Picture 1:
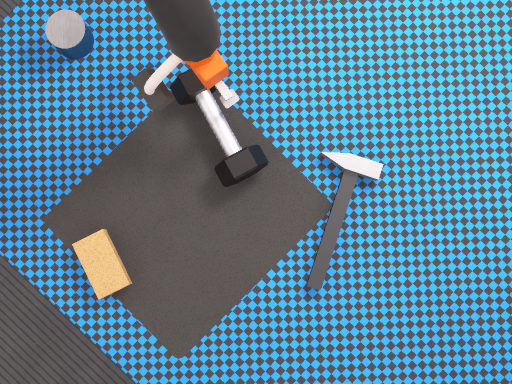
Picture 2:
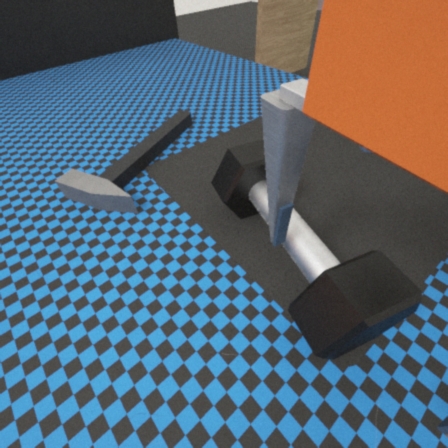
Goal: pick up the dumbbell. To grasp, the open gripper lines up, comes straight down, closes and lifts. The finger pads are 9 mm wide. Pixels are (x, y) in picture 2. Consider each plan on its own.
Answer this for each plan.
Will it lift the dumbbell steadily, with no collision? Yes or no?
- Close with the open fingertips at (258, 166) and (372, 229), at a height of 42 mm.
No
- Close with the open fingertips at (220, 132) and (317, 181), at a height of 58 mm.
No
